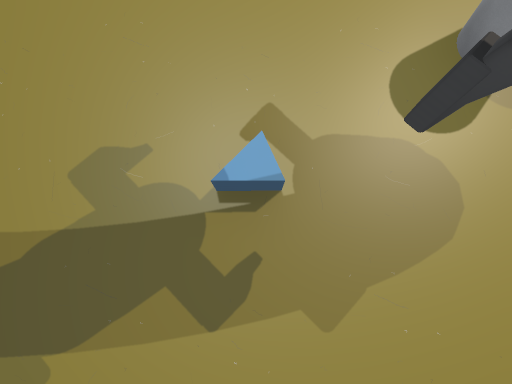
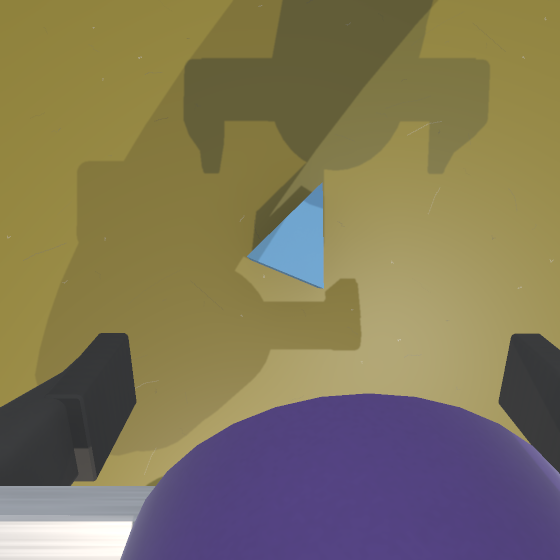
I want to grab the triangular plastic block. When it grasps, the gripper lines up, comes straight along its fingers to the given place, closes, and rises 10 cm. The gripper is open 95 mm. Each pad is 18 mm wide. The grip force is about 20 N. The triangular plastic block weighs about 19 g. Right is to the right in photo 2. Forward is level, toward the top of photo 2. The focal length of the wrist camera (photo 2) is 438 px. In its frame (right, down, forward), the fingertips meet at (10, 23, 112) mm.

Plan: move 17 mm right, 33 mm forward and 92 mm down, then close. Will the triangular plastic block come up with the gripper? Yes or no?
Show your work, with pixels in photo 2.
Open fingertips: (235, 260) and (438, 260)
Their height above the table: 11 mm
Way in: clear.
The fingers overlap it by 20 mm from their tips.
Width at the pads: 35 mm
Once gripped, the pads press on it head-on.
Weight: about 19 g
Center of mass: (296, 245)
The pads can hold that.
Answer: Yes
